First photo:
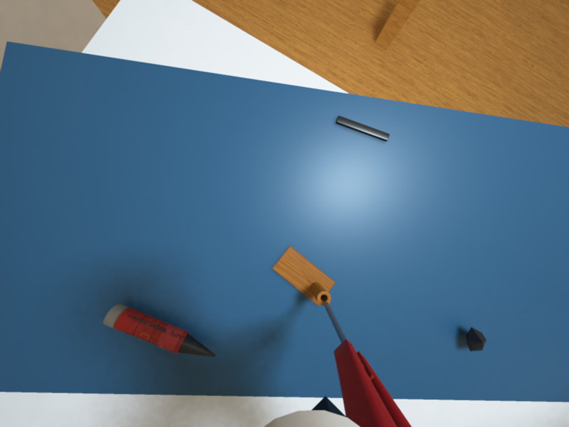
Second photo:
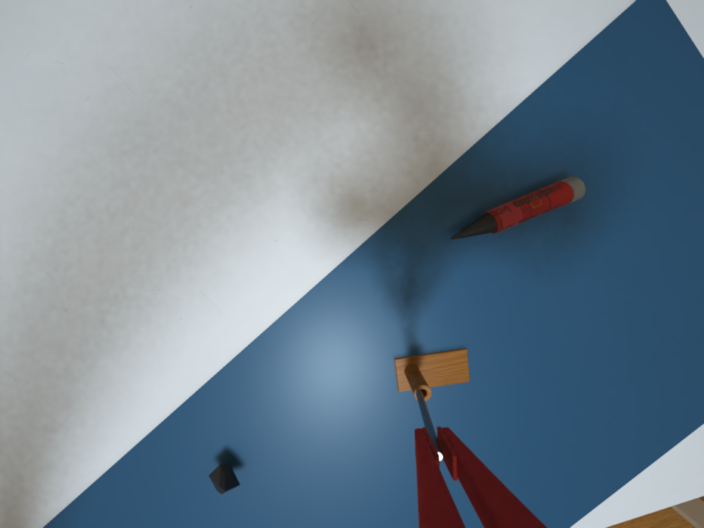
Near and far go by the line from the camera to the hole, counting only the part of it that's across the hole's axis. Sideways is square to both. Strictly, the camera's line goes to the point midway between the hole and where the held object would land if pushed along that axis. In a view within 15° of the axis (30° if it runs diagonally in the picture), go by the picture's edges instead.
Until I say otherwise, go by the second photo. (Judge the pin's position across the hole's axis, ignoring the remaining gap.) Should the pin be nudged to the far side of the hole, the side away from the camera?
Yes
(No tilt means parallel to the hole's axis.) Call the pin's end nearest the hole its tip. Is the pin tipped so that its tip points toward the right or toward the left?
Its tip points toward the right.
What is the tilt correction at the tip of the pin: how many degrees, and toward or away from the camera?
12° toward the camera
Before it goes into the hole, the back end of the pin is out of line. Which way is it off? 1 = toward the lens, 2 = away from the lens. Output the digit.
1
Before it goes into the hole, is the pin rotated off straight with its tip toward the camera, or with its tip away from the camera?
It's rotated with its tip away from the camera.
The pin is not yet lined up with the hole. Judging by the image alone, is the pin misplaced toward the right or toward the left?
Toward the left
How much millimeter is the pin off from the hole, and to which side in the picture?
2.4 mm to the left
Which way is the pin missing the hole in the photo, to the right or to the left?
It's missing it to the left.
